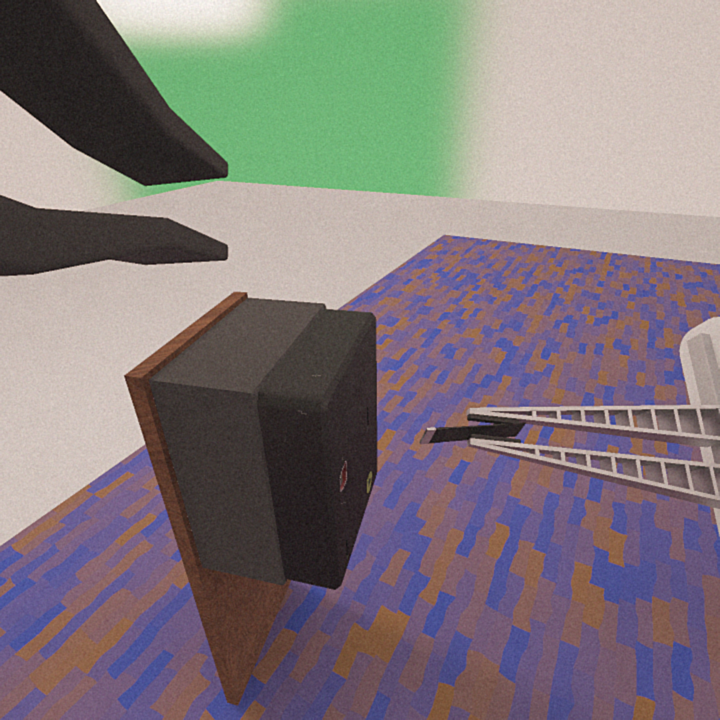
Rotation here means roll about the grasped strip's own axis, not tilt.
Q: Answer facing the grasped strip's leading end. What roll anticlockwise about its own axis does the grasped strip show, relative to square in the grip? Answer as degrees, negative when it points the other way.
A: 25
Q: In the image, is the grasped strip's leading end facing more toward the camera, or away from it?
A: Toward
